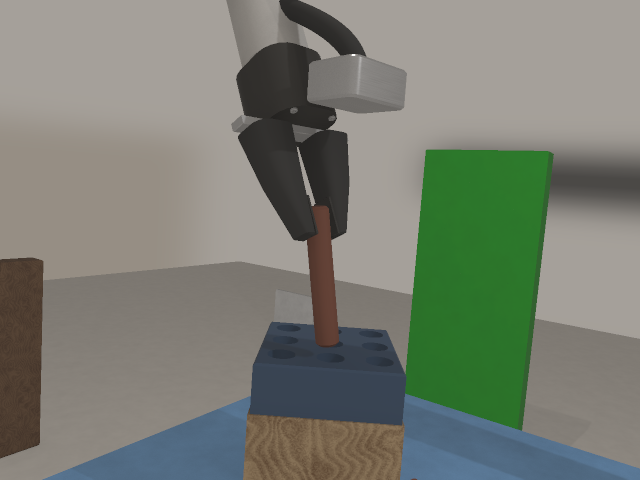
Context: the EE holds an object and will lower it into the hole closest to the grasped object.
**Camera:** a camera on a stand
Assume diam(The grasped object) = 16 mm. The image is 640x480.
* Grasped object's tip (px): (327, 344)
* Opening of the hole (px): (330, 357)
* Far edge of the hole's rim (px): (330, 353)
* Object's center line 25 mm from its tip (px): (324, 308)
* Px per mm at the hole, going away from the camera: 0.5
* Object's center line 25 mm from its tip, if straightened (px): (330, 307)
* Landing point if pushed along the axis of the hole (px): (326, 358)

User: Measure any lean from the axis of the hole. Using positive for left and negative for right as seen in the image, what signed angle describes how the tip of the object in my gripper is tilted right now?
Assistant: -8.6°

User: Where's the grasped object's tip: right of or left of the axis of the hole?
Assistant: Left

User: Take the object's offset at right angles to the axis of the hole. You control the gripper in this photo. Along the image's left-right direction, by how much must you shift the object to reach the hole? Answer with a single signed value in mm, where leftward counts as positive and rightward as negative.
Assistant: -2.6 mm

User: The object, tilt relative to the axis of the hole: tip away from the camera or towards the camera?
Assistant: Away
